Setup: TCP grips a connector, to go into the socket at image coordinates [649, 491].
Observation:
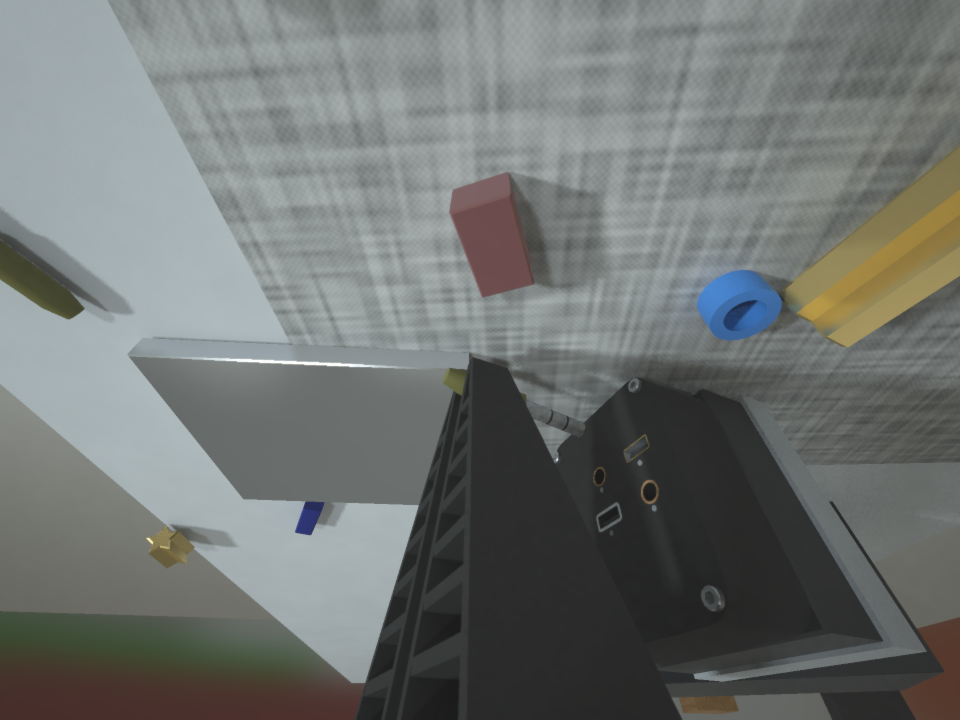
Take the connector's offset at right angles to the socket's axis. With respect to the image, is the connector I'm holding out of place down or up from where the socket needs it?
up

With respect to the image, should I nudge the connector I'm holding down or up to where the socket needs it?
down

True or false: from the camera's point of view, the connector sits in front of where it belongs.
False

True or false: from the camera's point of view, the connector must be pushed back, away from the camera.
False

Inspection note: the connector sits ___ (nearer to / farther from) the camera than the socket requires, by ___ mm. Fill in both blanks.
Farther from, 27.6 mm

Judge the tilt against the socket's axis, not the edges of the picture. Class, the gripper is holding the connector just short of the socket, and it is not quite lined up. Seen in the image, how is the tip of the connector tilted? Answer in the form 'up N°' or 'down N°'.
down 5°
